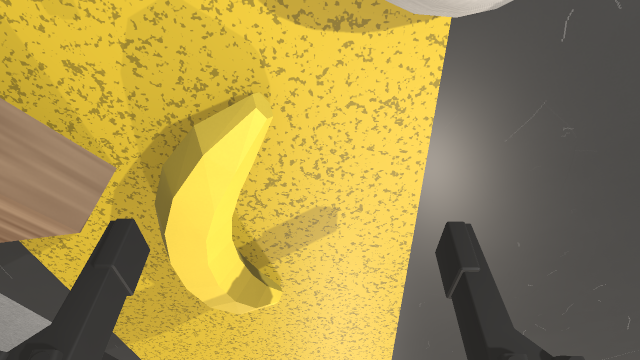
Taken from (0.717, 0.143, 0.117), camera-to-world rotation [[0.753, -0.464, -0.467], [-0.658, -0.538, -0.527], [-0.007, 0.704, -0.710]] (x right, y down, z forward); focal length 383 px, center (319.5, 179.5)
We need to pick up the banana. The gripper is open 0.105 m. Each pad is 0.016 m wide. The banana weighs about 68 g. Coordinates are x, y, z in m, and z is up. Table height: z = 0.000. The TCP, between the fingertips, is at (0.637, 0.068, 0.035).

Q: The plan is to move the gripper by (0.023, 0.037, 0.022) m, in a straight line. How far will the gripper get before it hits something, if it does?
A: All the way
